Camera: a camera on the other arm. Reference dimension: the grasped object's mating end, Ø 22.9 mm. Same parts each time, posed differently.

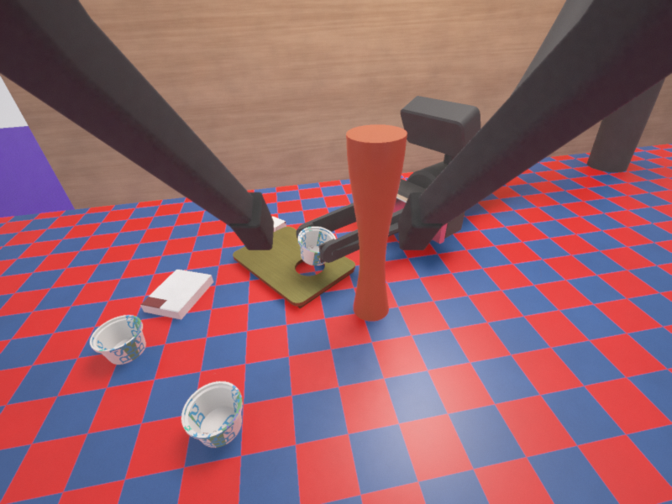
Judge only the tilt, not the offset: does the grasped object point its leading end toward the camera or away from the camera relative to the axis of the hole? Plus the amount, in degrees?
10 deg away
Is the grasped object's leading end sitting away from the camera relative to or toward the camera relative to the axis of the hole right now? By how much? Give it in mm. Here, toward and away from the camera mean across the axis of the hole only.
1.8 mm toward
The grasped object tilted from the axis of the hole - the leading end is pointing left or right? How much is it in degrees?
11 deg left
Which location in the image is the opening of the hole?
(309, 266)
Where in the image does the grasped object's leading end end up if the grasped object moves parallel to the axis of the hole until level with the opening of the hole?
(315, 266)

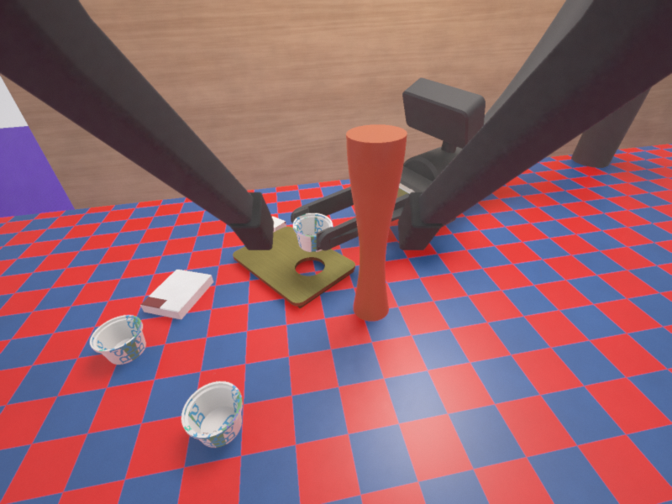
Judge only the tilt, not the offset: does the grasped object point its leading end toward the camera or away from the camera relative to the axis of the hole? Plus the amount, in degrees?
6 deg away
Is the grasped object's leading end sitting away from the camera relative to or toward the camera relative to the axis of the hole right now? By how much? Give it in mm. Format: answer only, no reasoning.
2.1 mm toward
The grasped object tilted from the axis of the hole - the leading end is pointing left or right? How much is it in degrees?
4 deg left
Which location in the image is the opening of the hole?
(309, 266)
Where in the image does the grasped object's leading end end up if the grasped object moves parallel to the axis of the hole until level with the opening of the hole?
(315, 267)
